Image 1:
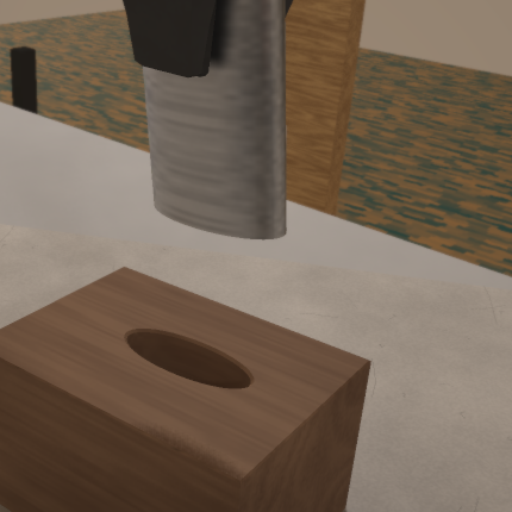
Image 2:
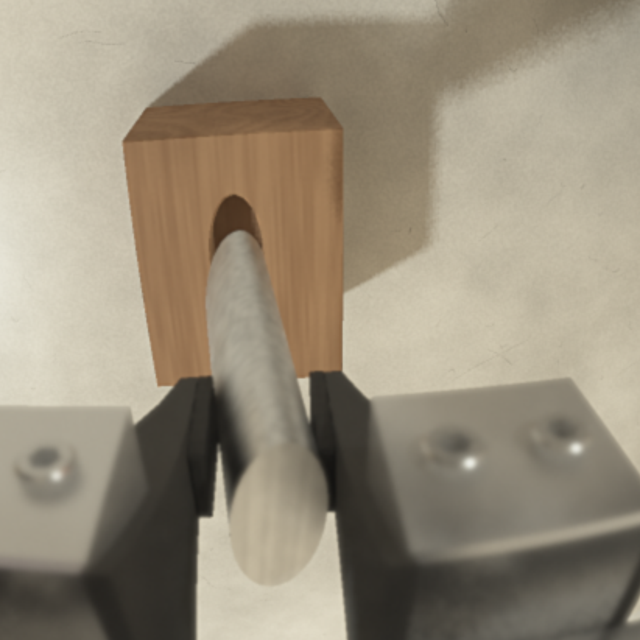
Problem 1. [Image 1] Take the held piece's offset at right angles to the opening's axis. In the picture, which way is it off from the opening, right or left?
right
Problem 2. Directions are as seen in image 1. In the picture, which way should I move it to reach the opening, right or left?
left
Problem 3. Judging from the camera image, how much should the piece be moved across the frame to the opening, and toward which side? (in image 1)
4 mm toward the left
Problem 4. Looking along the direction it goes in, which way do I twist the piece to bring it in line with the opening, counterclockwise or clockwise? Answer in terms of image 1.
Twist it 5° counterclockwise.
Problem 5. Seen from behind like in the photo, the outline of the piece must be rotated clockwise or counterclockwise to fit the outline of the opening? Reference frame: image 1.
counterclockwise
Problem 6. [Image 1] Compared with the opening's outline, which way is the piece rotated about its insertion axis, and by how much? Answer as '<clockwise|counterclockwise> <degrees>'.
clockwise 5
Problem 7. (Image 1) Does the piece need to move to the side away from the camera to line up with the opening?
Yes
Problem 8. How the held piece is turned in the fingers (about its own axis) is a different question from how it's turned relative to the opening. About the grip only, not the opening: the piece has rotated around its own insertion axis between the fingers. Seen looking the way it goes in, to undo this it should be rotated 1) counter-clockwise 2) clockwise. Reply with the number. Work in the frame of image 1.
1
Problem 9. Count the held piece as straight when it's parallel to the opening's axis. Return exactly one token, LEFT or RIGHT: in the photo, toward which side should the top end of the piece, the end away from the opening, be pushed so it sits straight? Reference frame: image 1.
RIGHT
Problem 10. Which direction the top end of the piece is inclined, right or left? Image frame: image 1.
It is inclined to the left.
